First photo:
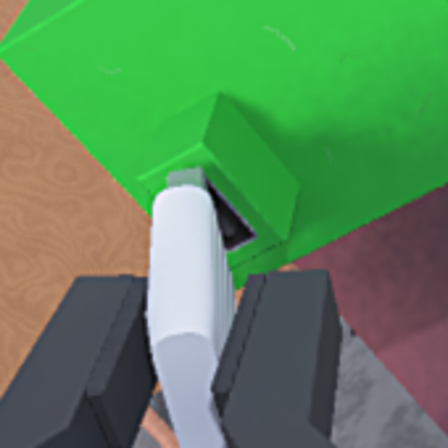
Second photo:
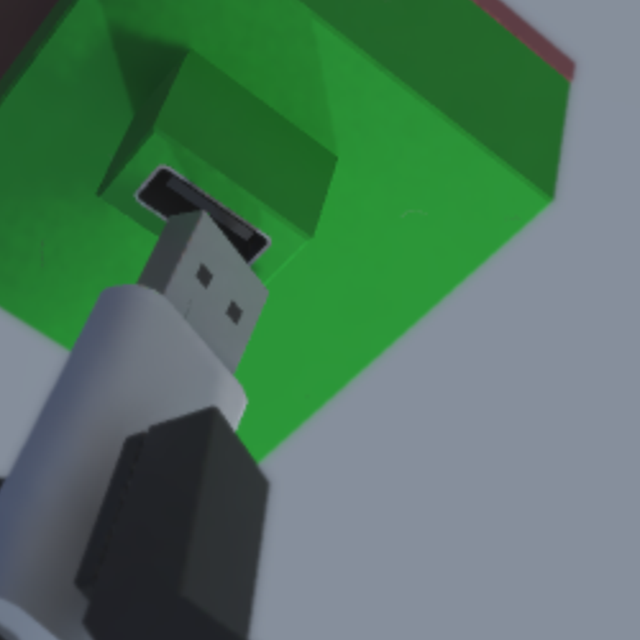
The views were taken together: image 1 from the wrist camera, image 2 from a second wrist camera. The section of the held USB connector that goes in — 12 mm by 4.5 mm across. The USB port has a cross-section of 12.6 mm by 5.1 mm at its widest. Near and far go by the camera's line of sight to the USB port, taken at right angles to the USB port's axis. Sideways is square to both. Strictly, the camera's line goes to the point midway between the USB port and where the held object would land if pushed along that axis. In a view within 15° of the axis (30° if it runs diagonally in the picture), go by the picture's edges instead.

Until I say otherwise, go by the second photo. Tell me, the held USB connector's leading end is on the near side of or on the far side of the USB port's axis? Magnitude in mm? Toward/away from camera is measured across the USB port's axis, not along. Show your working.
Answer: The second photo: tip at (221, 253), USB port at (203, 219)
The first photo: tip at (195, 208), USB port at (212, 211)
Let g be the gap along the axis, d the offset away from the second photo's camera, and s the offset to the right in the second photo
s ≈ 2.8 mm
In the second photo it looks 2.5 mm out along the axis: 0.64 g + 0.77 d - 0.01 s = 2.5
In the first photo it looks 0.3 mm out along the axis: 0.59 g - 0.75 d - 0.29 s = 0.3
Solving: g = 2.9 mm, d = 0.8 mm
=> 0.8 mm to the far side
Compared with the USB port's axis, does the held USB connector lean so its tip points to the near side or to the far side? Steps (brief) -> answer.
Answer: If it were straight, the held USB connector would be seen about 40° from end-on
It's seen about 54° from end-on
Its back end leans 54 - 40 = 14° to the far side, so its tip points to the near side
=> near side
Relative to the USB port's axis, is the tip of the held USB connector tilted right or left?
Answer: right
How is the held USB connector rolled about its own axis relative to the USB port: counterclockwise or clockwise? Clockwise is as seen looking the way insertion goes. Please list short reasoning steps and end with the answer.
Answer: Across its tip, its midline runs from (186, 211) to (253, 294)
Matched to the USB port, that would run from (169, 219) to (271, 287)
So it's rolled about 26° clockwise
=> clockwise
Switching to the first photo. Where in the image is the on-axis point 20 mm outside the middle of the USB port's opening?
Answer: (185, 302)
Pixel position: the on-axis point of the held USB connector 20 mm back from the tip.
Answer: (195, 281)
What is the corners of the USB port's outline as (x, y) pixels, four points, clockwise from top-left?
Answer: (167, 186), (197, 170), (256, 235), (227, 251)
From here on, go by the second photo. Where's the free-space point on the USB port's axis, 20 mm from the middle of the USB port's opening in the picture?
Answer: (151, 349)
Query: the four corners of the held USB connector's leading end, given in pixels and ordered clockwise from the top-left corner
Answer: (168, 214), (205, 208), (271, 291), (235, 296)
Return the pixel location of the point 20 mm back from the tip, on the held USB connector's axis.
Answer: (147, 413)
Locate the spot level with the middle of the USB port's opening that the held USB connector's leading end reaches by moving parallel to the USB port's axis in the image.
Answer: (227, 235)
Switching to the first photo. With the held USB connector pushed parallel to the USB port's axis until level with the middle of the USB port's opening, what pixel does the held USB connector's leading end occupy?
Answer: (199, 196)
